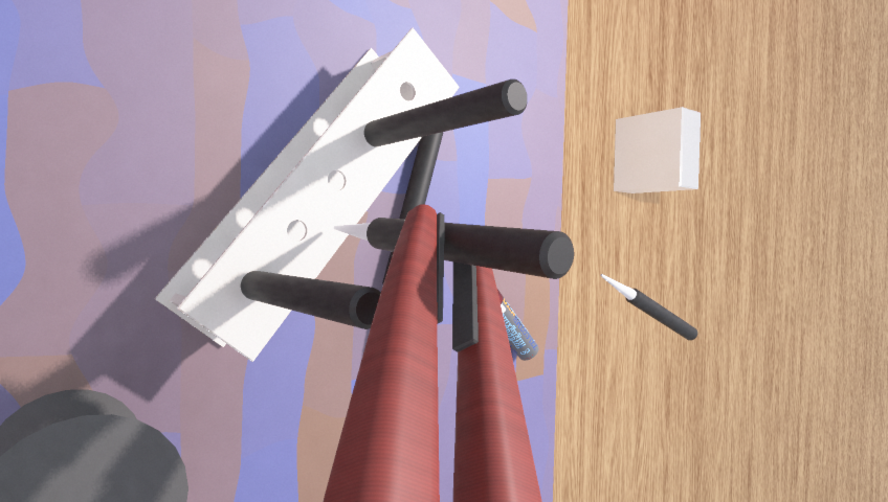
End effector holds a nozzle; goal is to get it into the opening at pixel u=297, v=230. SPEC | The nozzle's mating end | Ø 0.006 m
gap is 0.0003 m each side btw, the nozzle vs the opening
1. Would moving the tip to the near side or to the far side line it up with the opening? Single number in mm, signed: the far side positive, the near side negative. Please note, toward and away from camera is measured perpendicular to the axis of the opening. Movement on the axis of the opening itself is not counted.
-10.8
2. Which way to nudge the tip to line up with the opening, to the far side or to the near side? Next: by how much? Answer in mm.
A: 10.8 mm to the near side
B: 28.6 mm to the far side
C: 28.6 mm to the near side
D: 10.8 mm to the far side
A
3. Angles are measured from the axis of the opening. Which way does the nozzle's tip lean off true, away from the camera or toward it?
Away
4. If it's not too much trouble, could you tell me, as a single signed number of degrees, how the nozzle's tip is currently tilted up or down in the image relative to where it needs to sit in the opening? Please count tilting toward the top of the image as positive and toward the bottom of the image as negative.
+3°
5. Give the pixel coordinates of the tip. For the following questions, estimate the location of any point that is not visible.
[335, 227]
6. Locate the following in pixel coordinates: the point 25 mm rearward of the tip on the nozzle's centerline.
[372, 232]
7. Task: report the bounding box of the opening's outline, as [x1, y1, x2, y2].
[286, 219, 307, 241]
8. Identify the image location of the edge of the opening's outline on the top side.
[297, 219]
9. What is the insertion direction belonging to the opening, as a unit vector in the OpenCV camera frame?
[-0.60, -0.03, 0.80]
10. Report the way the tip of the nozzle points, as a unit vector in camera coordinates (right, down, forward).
[-0.56, -0.09, 0.82]
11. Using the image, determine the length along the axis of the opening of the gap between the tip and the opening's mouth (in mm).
3.9
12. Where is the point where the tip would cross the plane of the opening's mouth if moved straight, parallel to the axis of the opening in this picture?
[329, 227]
